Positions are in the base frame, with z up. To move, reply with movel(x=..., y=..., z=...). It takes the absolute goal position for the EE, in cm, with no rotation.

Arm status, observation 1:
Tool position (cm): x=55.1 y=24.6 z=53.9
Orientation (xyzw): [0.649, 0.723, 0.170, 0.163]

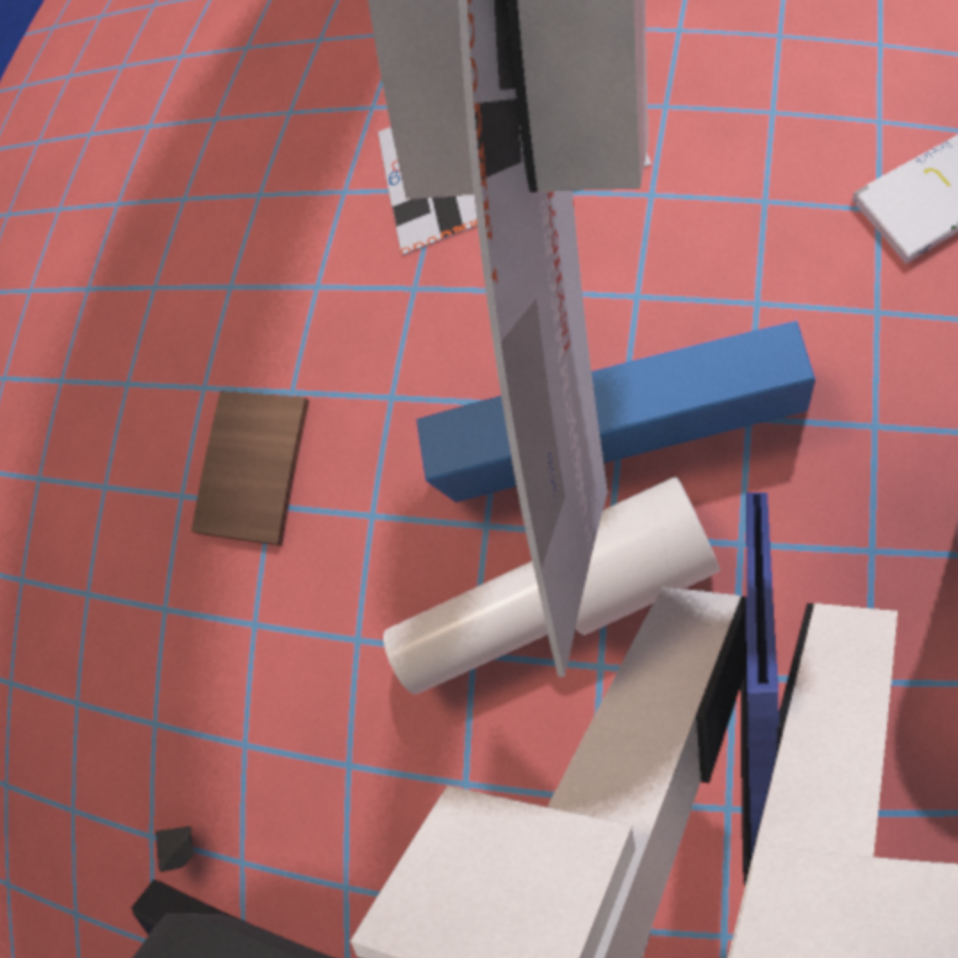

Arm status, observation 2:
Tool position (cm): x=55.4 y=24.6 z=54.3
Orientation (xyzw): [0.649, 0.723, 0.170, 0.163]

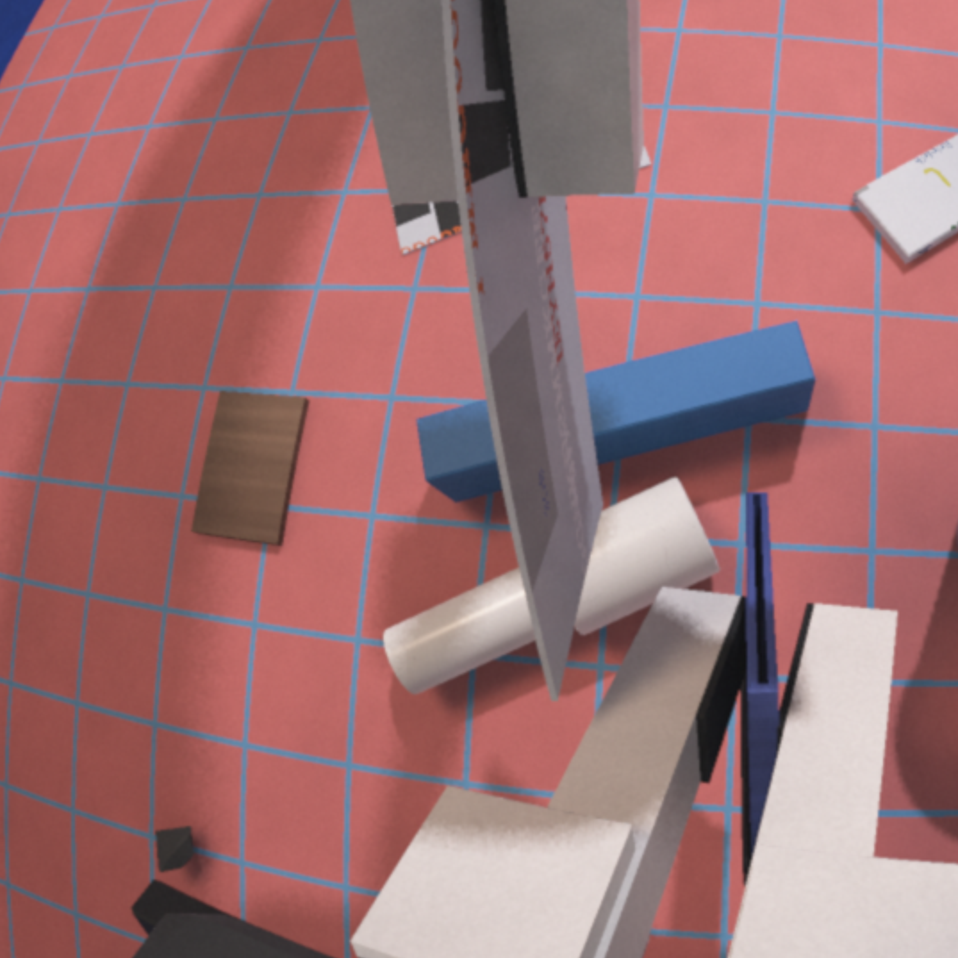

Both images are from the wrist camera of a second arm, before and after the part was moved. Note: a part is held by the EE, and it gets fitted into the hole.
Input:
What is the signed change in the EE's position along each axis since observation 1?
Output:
x=0.3 y=0.0 z=0.4
